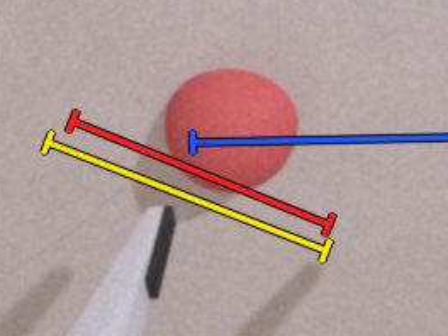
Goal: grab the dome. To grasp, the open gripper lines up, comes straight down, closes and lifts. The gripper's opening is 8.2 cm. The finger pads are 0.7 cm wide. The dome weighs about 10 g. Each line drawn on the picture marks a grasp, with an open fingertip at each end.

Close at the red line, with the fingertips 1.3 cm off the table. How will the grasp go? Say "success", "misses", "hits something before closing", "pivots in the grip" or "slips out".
slips out
